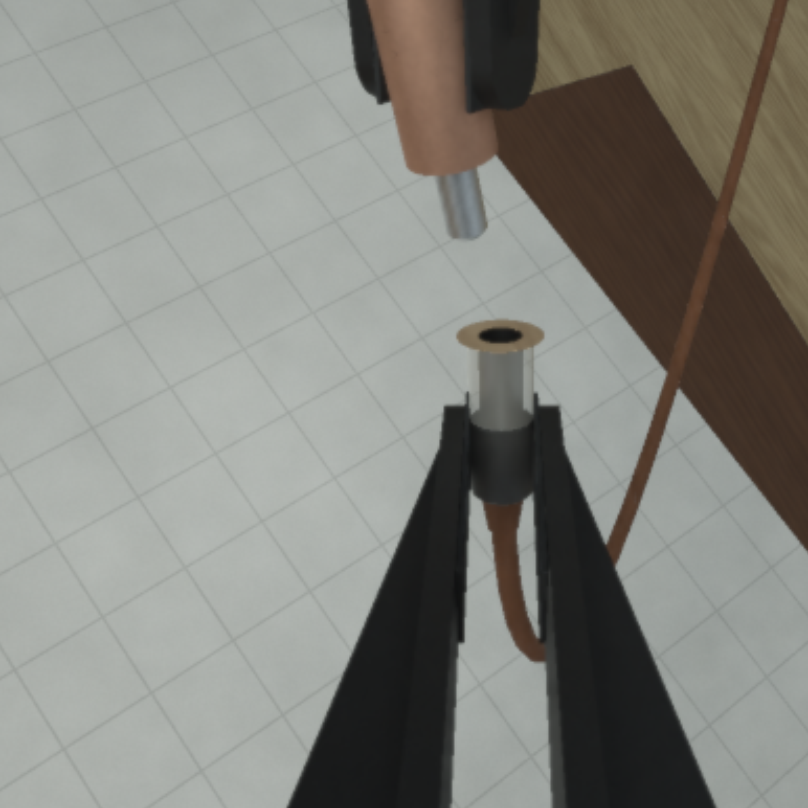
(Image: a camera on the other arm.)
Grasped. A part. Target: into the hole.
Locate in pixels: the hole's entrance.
(500, 335)

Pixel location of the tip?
(468, 234)

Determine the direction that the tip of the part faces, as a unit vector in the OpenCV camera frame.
[0.15, 0.78, 0.61]

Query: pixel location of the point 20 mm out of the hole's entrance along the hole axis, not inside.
(498, 186)

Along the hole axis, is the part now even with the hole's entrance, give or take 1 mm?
no

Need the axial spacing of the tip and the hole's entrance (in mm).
12.9 mm

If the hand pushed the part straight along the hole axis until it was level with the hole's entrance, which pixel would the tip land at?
(470, 326)

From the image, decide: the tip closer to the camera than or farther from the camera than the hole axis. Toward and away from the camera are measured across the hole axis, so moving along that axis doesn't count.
farther

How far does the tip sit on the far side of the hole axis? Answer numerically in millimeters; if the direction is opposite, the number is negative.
3.5

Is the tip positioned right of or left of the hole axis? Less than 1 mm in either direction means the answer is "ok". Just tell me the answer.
left

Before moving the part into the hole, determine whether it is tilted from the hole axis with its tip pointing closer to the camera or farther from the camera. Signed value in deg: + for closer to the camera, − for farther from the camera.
-10

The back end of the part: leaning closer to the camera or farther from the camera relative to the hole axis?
closer

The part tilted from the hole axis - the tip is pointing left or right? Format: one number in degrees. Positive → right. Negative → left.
9

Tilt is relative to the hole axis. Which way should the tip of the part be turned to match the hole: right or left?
Left
